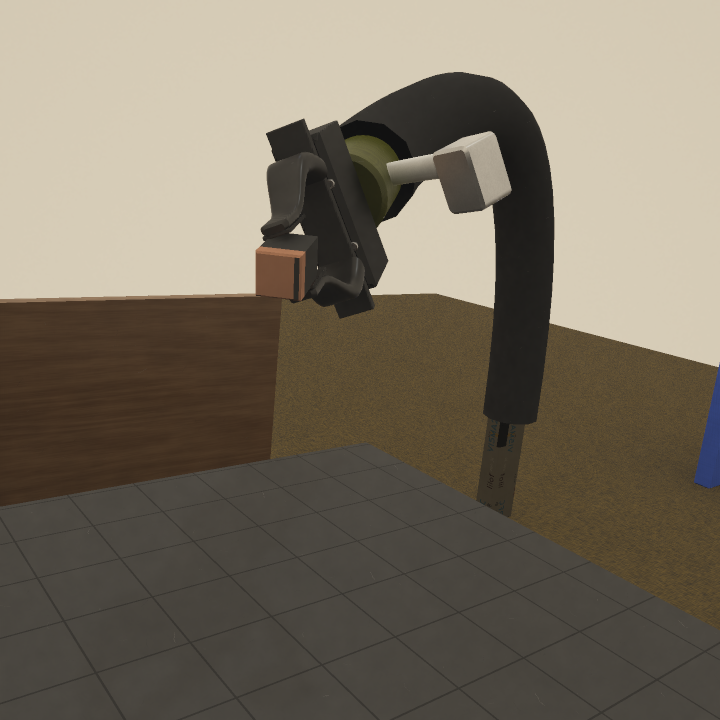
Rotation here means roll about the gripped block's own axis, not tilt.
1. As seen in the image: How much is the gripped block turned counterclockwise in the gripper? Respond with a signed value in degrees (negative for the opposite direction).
-24
